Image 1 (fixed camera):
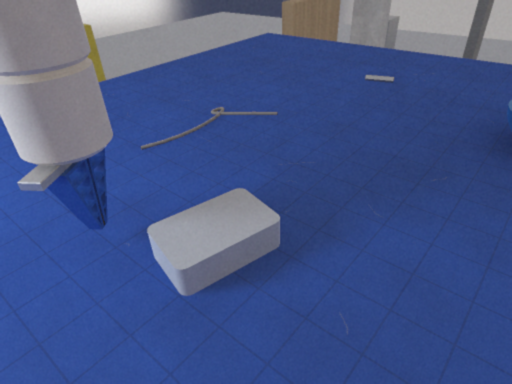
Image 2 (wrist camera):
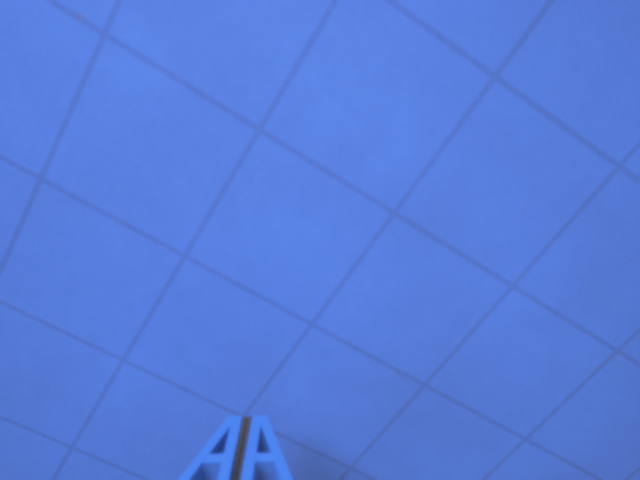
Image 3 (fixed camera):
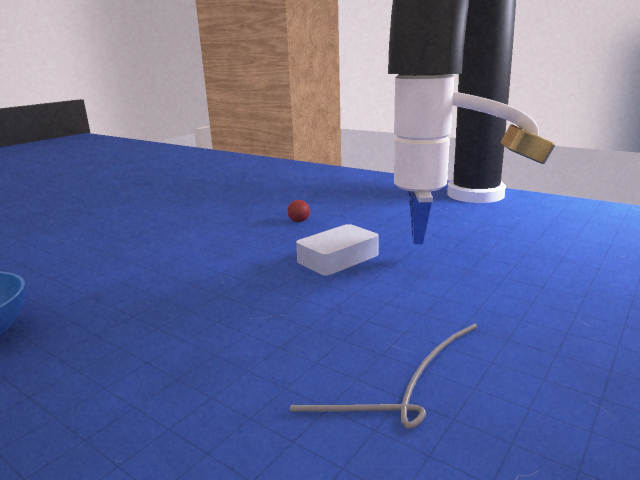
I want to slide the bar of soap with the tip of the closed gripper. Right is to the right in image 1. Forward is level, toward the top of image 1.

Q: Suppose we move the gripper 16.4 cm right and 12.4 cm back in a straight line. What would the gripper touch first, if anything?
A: The bar of soap
